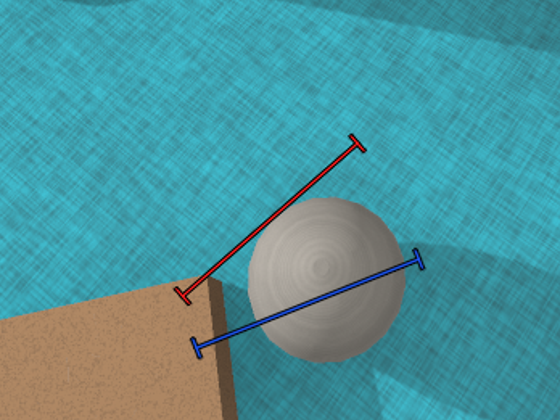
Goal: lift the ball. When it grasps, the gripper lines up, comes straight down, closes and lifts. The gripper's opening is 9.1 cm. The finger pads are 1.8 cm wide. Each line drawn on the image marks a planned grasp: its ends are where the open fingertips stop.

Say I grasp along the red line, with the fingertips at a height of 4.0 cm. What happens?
It slips out as the fingers close.
